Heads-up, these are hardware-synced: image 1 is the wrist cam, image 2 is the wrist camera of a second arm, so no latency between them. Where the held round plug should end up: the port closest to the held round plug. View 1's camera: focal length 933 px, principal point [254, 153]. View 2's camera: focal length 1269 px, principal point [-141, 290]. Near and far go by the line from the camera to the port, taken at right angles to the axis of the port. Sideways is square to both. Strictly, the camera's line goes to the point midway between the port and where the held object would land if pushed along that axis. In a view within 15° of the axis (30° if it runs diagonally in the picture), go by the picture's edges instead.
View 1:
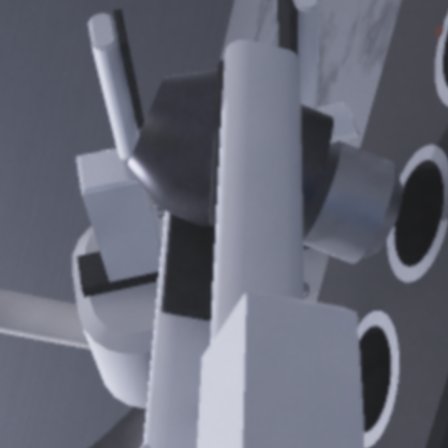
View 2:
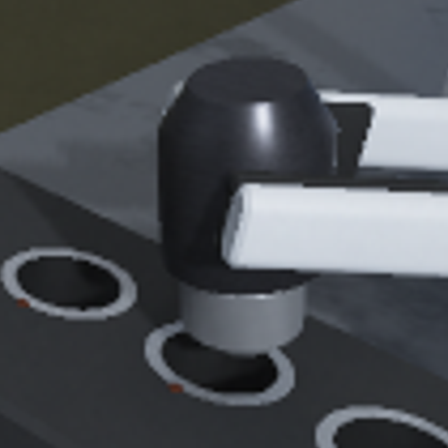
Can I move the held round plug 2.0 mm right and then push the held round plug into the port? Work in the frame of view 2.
No. That move goes the wrong way. Swing the held round plug's rear end 11.1° right and 5.8° away from the camera, pivoting on its tip. Move the held round plug 2.0 mm left. Then slide it straight in.

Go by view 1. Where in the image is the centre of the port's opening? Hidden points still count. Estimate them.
[417, 213]

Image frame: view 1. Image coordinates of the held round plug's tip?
[386, 218]

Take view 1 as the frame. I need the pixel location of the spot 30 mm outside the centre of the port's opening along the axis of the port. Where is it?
[237, 173]

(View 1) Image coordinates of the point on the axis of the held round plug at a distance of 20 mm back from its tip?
[267, 170]

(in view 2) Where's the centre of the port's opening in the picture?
[219, 361]

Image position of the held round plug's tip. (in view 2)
[241, 332]

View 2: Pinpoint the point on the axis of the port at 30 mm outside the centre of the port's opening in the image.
[267, 180]

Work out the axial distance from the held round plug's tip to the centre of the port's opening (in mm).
5.5

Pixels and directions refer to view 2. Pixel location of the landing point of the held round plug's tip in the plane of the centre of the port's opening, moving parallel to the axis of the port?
[233, 363]

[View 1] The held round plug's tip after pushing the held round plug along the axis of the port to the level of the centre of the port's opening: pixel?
[418, 224]
